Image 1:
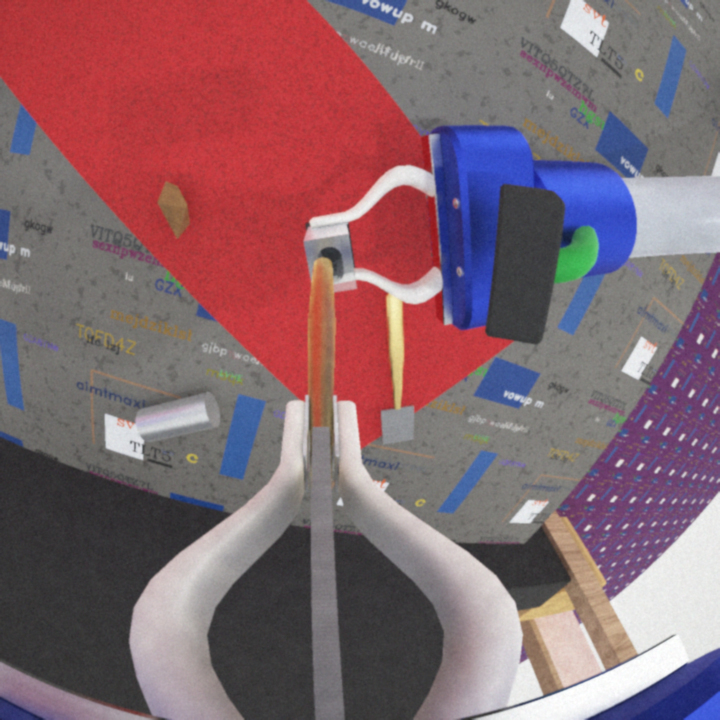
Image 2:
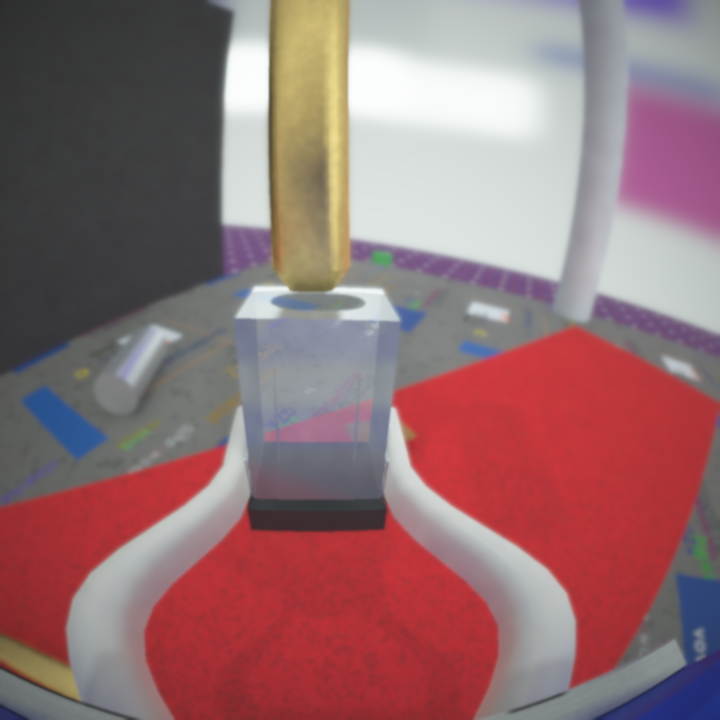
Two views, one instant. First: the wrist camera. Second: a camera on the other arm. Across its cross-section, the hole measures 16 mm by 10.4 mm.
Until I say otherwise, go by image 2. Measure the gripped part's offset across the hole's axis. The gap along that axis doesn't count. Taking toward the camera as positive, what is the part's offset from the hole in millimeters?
-4 mm
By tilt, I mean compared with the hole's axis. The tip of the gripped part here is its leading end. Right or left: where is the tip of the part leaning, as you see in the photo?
right
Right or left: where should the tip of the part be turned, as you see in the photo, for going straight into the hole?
left
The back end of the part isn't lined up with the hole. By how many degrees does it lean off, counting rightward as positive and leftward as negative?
-3°
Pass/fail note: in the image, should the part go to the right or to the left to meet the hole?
To the right
